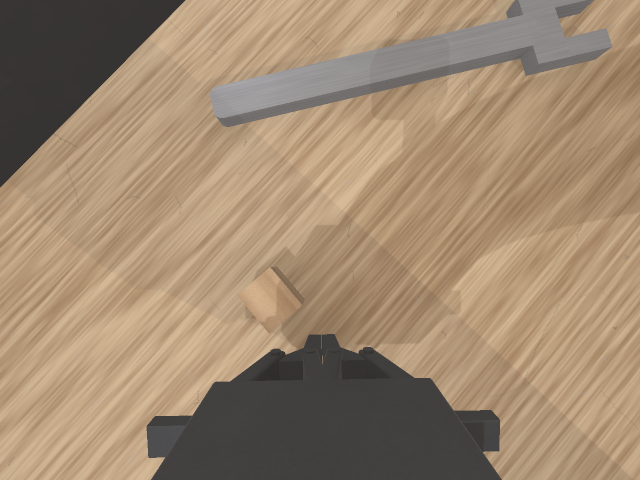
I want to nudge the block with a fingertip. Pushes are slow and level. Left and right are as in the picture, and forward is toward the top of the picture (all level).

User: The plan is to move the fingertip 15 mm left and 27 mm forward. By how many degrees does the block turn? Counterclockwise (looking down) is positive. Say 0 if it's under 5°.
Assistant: 29

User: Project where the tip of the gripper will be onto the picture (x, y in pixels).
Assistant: [293, 298]

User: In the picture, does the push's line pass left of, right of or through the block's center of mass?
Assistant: Right of it

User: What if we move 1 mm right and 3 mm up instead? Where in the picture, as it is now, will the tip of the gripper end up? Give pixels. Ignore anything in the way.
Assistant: [323, 353]

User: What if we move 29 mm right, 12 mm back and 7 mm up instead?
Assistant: [380, 380]

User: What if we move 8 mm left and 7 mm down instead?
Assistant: [307, 347]

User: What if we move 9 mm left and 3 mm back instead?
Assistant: [305, 358]

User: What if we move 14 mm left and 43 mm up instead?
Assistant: [286, 381]
